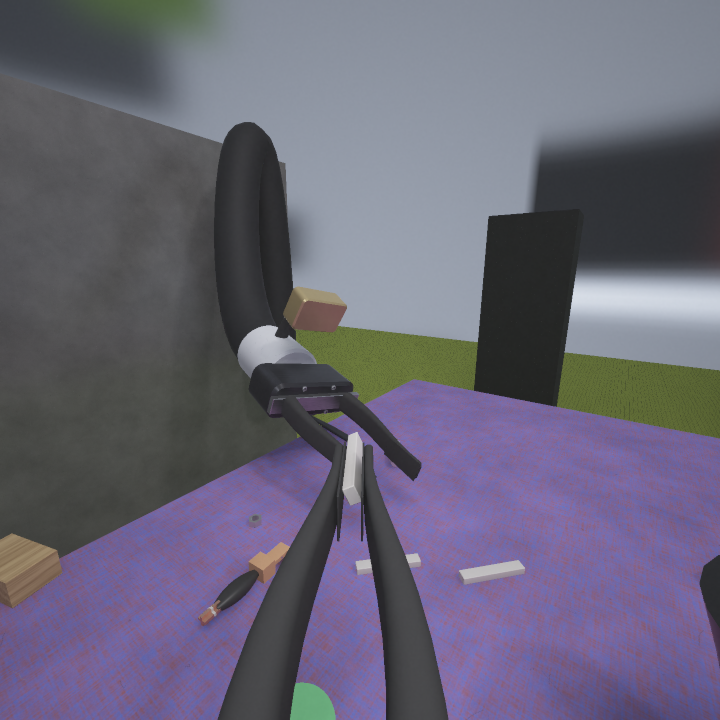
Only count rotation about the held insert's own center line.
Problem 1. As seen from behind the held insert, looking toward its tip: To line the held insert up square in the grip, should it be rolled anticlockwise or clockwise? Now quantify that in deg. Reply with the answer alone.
24° clockwise
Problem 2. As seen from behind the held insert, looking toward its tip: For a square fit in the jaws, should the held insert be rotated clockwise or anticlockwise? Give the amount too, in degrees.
24° clockwise
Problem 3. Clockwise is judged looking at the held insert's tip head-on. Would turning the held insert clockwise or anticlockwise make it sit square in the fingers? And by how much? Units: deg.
24° anticlockwise
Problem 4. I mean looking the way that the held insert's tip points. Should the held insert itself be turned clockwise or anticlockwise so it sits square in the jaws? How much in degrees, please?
24° clockwise
